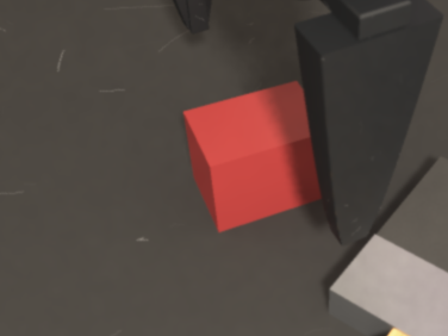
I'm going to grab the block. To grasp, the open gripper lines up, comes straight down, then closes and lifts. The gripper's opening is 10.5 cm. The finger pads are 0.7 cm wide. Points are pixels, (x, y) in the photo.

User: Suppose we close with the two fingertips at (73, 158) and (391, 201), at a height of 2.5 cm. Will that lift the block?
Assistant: No.
